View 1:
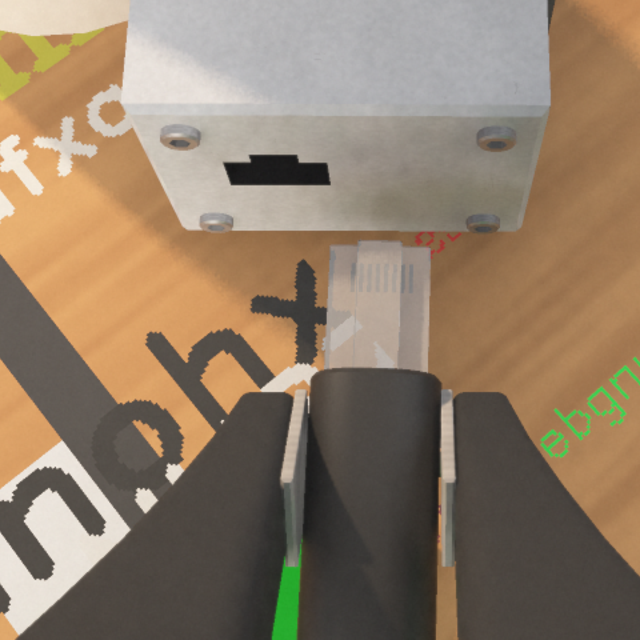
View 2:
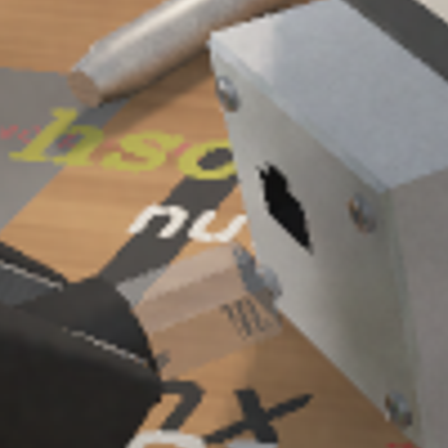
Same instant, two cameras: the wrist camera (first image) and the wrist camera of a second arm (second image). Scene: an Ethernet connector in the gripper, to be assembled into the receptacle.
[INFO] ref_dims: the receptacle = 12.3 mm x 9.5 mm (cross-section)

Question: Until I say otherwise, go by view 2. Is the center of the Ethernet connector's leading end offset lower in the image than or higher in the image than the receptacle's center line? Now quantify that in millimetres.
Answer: Lower, 7.4 mm
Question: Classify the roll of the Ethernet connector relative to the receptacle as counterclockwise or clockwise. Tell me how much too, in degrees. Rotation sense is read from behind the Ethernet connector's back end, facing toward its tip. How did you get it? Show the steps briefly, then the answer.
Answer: Across its tip, its midline runs from x=247, y=255 to x=266, y=317
Matched to the receptacle, that would run from x=248, y=255 to x=265, y=317
So it's rolled about 1° counterclockwise
So: Counterclockwise, 1 degree
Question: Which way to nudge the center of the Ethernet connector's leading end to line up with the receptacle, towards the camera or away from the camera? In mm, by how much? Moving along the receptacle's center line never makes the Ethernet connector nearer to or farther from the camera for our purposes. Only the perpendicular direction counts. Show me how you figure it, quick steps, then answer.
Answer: View 2: tip at x=257, y=286, receptacle at x=285, y=210
View 1: tip at x=381, y=252, receptacle at x=278, y=174
Let g be the gap along the axis, d the offset away from view 2's camera, and s the offset downward in view 2
s ≈ 7.4 mm
In view 2 it looks 6.3 mm out along the axis: 0.96 g + 0.29 d = 6.3
In view 1 it looks 12.5 mm across the axis (right is positive): -0.77 d + 0.63 s = 12.5
Solving: g = 9.6 mm, d = -10.2 mm
So: Away, 10.2 mm
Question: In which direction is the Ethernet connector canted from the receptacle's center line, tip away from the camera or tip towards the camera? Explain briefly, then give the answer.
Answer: Tip at x=257, y=286
10 mm back along its center line: x=175, y=319
If it were straight, that would be at x=175, y=317
The difference has a component of 1.1 px away from the camera
At about 2.2 px/mm, that's 1.1 / 2.2 = 0.5 mm
Its back end leans asin(0.5 / 10) = 3° that way, so its tip points towards the camera
So: Towards
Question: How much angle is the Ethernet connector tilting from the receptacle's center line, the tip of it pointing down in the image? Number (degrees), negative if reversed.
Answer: -2
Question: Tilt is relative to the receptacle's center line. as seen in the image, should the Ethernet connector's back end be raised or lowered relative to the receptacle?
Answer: it should be raised.
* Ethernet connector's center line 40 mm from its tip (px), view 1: x=368, y=606
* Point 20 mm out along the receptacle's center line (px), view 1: x=270, y=335
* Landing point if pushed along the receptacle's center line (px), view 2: x=333, y=259
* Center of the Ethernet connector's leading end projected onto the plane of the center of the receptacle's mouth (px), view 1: x=382, y=177
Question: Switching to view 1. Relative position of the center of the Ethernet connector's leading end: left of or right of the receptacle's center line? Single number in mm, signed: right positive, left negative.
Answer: 12.5
